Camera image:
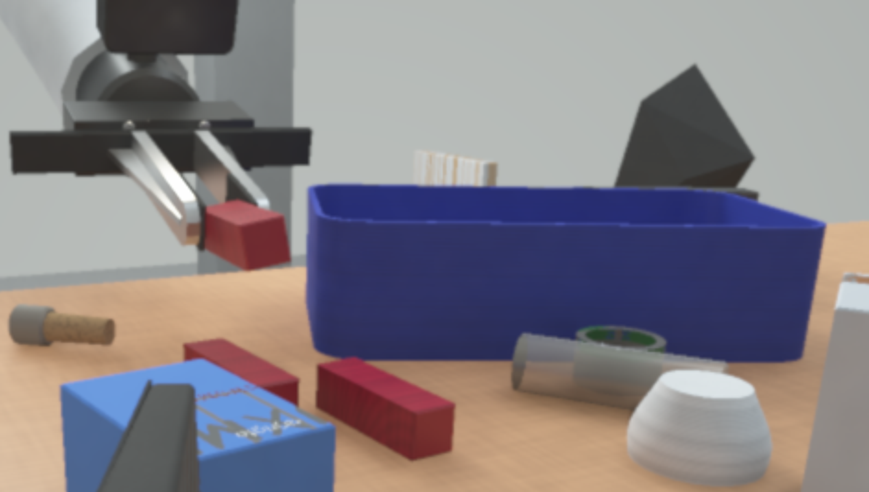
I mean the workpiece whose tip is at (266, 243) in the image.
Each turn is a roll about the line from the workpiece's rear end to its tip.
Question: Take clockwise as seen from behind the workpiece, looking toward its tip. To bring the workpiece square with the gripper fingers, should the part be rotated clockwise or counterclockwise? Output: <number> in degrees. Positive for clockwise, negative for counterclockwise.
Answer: -9
